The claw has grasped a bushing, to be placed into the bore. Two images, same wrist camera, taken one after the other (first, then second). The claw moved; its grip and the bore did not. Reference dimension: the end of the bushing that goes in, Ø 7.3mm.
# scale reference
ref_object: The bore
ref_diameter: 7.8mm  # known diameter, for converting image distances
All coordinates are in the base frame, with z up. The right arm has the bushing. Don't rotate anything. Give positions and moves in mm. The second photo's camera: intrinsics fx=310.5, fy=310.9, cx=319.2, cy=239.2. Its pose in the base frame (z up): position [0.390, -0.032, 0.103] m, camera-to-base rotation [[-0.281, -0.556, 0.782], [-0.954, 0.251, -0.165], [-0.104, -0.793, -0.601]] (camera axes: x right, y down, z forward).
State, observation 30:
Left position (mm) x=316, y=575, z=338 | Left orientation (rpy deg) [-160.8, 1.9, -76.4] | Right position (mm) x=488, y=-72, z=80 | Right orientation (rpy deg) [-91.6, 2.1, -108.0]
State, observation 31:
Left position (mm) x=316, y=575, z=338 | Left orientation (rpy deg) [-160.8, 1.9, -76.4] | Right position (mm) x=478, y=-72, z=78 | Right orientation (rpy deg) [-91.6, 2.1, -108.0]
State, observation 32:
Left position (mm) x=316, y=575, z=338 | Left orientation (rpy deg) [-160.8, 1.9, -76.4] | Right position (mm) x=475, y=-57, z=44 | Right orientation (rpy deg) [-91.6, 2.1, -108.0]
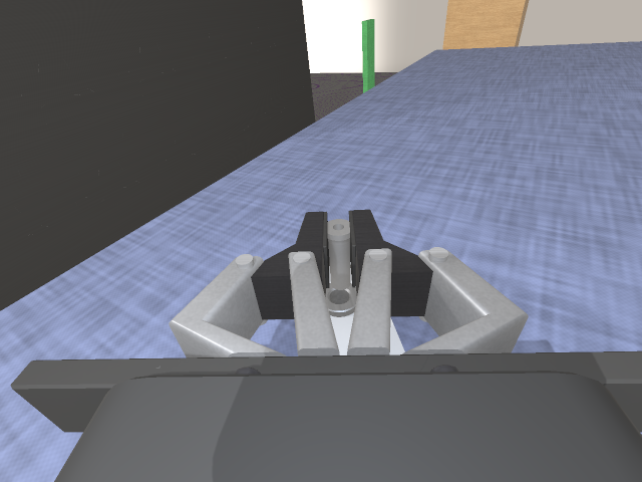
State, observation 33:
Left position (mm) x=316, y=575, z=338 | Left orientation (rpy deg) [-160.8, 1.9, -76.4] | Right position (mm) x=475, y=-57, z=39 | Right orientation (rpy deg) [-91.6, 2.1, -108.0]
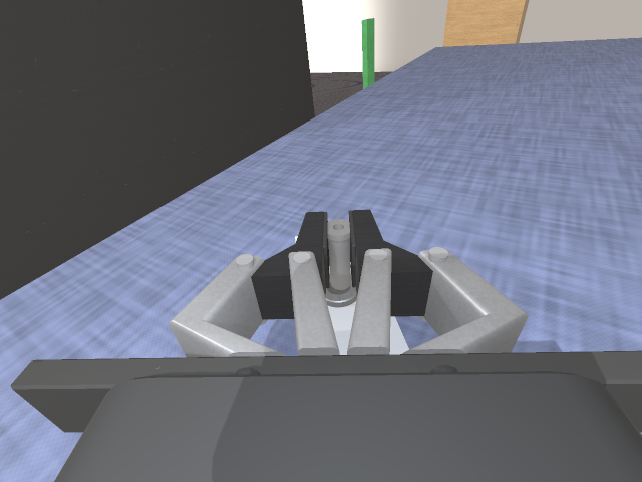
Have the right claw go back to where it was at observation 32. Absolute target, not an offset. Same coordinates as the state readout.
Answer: x=475, y=-57, z=44
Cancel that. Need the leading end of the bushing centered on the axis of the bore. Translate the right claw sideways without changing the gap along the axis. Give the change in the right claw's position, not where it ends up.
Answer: x=0, y=1, z=0
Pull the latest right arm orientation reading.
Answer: [-91.6, 2.1, -108.0]
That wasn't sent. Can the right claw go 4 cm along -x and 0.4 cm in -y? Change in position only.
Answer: x=-40, y=-4, z=0
